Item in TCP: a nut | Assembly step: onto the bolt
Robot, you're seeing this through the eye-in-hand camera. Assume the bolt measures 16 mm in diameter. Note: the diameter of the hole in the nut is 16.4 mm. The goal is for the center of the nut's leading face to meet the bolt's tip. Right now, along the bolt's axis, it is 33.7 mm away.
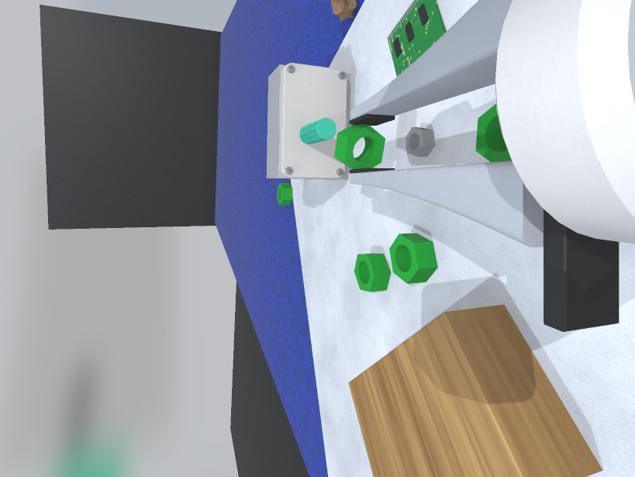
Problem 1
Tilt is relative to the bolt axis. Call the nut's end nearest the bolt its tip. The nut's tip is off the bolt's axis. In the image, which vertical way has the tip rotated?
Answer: Up
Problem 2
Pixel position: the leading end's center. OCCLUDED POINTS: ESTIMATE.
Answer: [353, 145]
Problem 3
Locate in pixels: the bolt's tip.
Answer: [326, 128]
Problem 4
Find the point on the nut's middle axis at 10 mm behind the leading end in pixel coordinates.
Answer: [362, 149]
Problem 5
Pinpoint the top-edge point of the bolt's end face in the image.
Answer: [324, 118]
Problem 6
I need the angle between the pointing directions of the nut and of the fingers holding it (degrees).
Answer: 18°
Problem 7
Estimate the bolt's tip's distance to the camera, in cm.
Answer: 25.3 cm
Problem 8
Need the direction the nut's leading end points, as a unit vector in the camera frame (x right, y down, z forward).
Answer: [-0.36, -0.30, 0.88]
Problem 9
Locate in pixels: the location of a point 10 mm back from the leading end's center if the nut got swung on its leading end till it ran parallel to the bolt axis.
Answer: [361, 144]
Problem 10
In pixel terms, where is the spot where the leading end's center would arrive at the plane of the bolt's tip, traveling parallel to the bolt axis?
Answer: [331, 149]
